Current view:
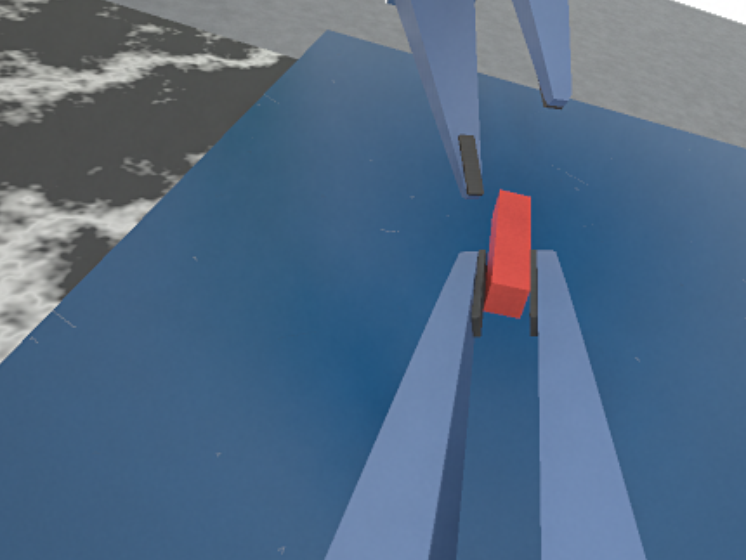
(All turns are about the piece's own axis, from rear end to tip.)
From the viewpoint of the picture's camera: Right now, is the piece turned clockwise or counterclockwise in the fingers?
clockwise
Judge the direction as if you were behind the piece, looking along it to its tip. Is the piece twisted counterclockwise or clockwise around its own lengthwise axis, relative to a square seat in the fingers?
clockwise
